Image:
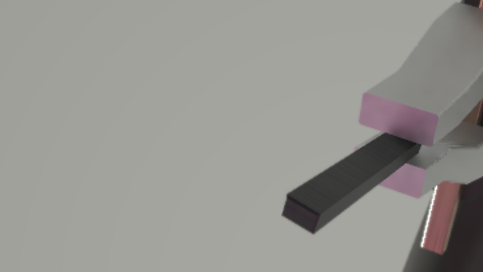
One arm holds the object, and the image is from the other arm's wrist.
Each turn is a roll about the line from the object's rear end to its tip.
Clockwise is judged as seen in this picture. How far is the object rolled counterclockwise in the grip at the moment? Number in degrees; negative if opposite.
-11
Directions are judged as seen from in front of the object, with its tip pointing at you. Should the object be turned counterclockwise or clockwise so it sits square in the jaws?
Counterclockwise
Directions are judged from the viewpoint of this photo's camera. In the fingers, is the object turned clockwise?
Yes
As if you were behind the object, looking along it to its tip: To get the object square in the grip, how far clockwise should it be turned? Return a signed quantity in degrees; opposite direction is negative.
11
